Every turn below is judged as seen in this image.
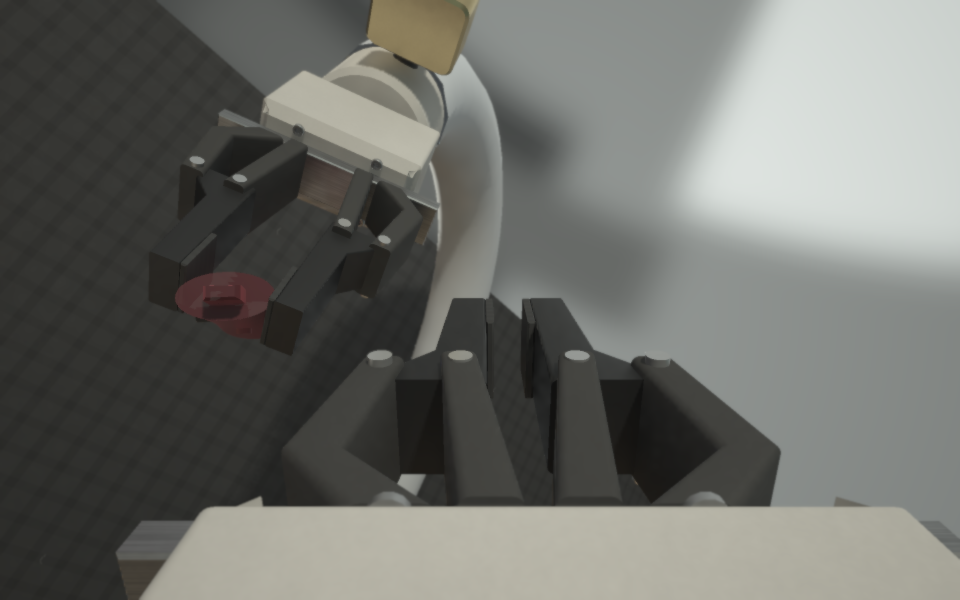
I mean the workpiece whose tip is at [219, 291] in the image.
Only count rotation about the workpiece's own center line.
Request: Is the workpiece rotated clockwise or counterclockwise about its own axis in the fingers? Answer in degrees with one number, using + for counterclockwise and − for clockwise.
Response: +25

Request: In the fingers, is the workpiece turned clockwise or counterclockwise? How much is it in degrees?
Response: Counterclockwise, 25°
